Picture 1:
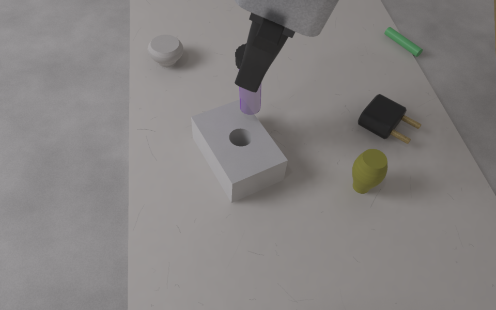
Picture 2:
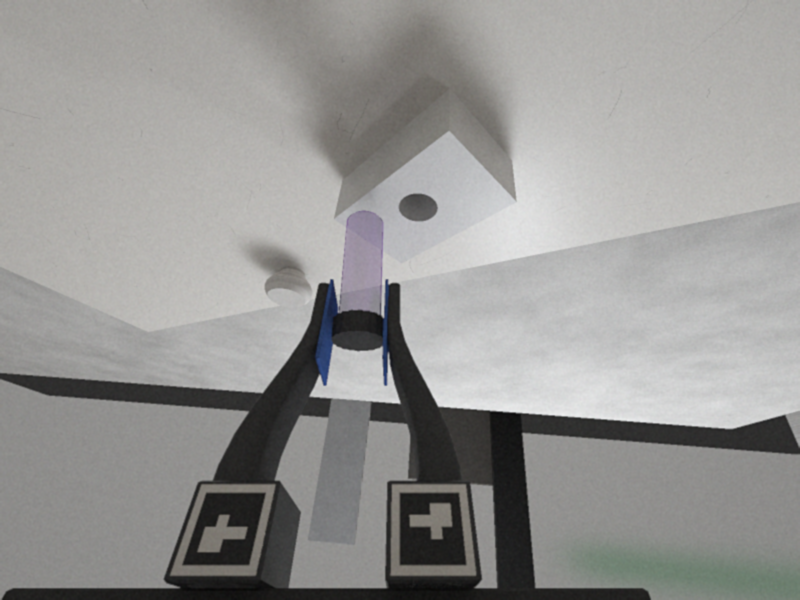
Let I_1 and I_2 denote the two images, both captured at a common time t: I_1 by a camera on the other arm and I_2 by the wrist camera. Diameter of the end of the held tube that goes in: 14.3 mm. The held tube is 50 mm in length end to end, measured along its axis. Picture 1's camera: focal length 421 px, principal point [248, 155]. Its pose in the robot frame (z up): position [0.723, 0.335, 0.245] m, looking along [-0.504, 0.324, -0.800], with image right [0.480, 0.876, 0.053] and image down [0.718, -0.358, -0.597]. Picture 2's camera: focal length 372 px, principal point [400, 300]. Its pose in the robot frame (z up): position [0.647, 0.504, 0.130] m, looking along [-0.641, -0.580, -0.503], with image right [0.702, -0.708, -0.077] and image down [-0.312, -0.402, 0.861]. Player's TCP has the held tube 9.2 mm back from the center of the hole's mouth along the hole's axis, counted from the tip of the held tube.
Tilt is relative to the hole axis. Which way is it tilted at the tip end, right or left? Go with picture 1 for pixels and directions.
right
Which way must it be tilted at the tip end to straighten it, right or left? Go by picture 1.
left
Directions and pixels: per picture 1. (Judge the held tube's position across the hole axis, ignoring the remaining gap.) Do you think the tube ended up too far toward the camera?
No
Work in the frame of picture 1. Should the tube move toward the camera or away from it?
toward
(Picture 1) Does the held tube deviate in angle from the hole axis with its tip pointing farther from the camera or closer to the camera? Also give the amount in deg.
Farther, 4°
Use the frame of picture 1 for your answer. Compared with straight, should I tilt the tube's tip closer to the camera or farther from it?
Closer to the camera.
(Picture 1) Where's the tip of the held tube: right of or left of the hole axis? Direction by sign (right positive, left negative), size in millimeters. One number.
5.1
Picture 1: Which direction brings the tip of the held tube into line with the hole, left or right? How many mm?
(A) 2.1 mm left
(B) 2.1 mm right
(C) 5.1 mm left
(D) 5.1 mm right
C
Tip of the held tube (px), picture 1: [250, 107]
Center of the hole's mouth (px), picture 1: [240, 137]
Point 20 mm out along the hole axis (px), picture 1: [241, 117]
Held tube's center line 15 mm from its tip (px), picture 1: [250, 92]
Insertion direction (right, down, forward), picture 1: [-0.05, 0.60, 0.80]
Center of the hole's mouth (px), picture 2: [418, 208]
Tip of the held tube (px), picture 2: [365, 221]
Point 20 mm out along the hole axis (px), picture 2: [415, 247]
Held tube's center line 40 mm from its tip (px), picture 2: [360, 314]
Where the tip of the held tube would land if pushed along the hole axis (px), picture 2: [368, 204]
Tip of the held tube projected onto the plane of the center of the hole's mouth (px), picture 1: [249, 116]
